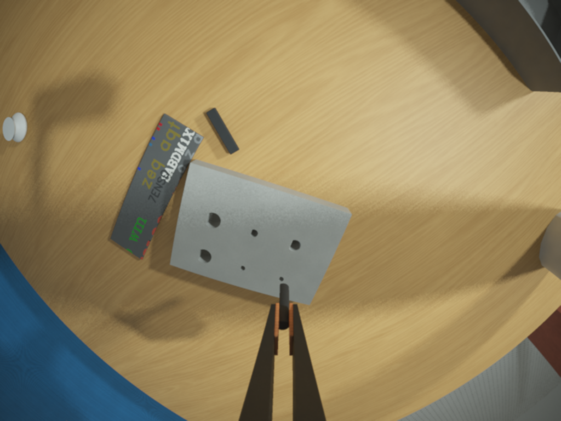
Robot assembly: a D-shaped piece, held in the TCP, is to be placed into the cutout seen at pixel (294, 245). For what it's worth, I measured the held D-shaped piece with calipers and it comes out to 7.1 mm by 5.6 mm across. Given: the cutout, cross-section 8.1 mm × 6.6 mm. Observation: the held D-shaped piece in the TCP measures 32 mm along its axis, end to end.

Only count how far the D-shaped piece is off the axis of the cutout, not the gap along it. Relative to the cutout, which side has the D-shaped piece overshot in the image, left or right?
Left

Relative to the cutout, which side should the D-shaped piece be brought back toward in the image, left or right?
Right

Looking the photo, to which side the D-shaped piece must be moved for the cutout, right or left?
Right

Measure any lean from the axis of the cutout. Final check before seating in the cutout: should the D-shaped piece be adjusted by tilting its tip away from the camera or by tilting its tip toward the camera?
It should be adjusted by tilting its tip 3° away from the camera.

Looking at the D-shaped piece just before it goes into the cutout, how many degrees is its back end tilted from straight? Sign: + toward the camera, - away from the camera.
-3°

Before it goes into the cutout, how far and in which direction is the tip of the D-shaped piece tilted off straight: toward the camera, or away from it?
3° toward the camera

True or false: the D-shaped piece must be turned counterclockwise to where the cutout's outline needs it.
False

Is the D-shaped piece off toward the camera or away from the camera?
away from the camera

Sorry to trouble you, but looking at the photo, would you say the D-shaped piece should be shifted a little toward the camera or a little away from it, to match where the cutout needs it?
toward

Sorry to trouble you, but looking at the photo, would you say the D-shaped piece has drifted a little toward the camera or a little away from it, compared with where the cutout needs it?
away
